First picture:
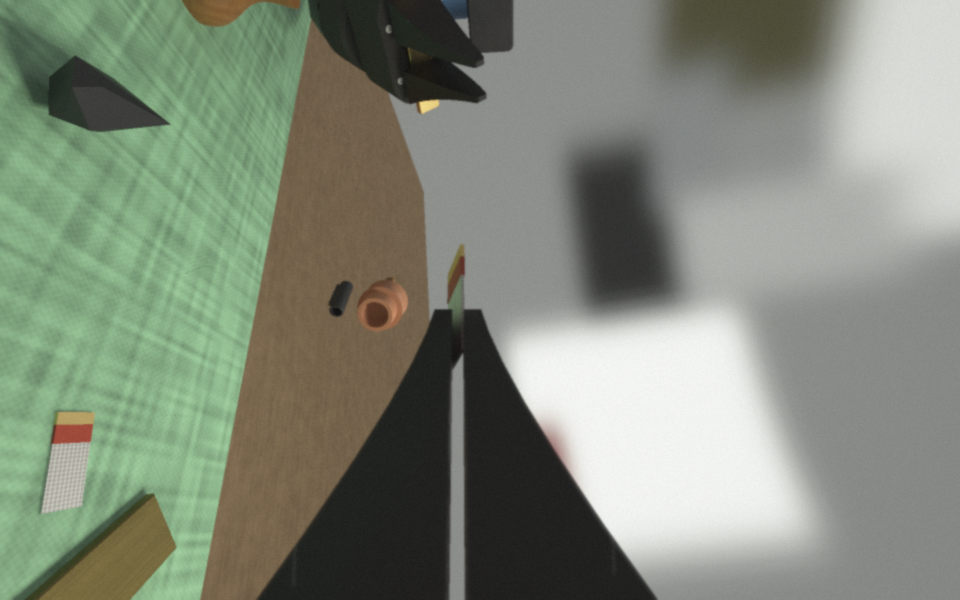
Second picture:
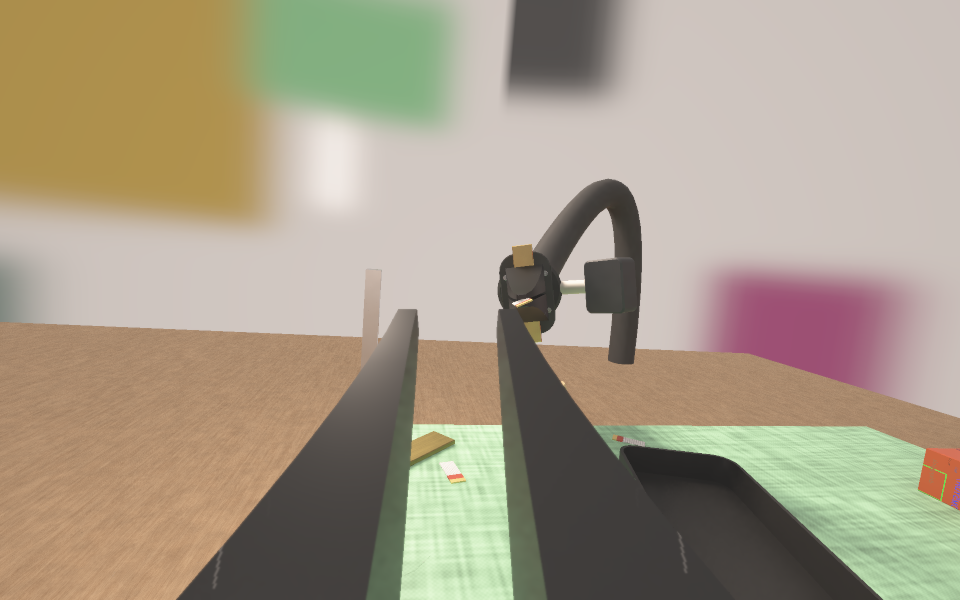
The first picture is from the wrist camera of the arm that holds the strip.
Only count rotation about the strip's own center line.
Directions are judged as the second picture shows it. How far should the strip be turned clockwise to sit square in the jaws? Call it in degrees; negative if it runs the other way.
16
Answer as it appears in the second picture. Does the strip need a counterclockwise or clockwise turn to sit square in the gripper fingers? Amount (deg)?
16° clockwise
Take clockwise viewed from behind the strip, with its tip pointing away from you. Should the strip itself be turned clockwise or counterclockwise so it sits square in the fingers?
counterclockwise
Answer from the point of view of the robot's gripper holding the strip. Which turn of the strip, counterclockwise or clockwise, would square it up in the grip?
counterclockwise
